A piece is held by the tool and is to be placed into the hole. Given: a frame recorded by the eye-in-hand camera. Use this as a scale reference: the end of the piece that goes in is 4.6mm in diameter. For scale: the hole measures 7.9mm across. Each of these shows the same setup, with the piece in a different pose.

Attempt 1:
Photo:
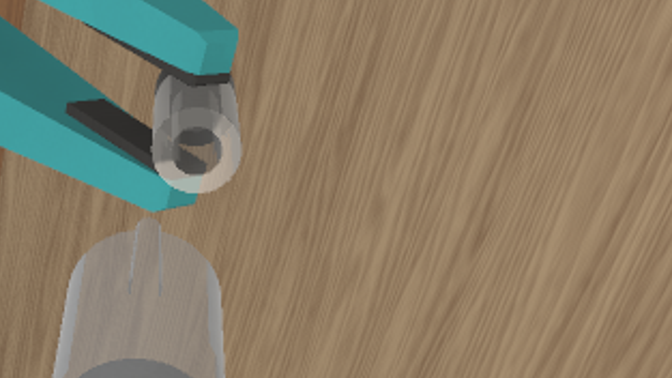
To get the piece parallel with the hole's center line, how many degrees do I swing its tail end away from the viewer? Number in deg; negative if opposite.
0
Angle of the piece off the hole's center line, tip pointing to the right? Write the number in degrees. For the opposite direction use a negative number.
0
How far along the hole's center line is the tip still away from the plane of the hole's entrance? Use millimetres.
14.7 mm

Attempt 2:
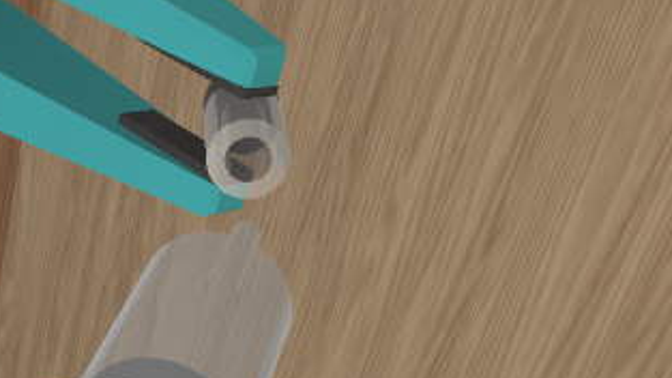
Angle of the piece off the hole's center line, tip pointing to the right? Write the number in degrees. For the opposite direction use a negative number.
14
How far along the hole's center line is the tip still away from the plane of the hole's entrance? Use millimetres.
27.5 mm

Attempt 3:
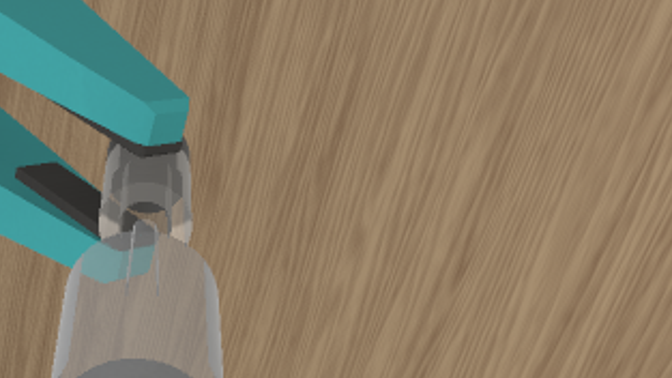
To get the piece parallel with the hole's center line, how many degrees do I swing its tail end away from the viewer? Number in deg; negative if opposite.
0
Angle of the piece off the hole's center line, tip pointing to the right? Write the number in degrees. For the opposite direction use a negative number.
0
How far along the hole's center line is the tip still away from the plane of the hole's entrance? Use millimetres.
1.5 mm

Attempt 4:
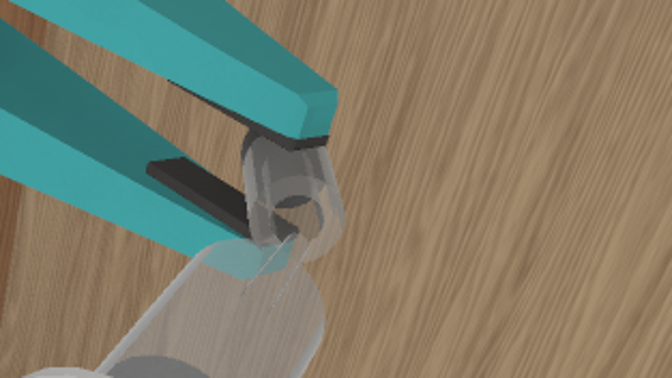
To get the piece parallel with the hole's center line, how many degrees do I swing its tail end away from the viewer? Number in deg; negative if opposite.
6
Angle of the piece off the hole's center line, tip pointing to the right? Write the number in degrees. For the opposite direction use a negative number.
20
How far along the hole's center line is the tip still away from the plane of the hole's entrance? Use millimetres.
2.1 mm

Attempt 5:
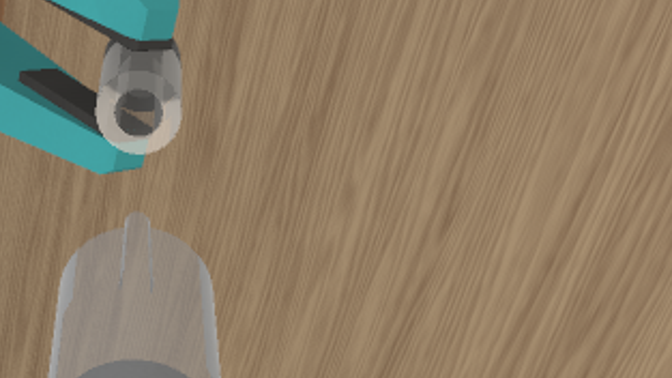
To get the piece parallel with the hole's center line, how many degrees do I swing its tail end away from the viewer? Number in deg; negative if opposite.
-1
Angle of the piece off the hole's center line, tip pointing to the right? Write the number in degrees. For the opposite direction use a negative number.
-1
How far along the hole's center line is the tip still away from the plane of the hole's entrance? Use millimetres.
26.6 mm

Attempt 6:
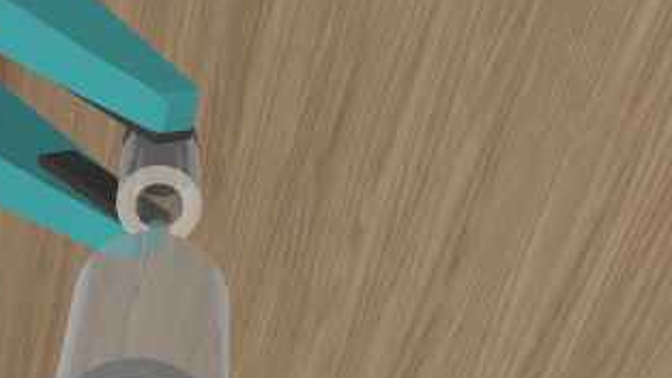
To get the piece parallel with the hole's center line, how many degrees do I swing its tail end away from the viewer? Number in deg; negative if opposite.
0
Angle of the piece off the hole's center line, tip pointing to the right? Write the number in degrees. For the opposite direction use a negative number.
2
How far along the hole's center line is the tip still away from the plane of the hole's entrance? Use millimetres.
18.7 mm
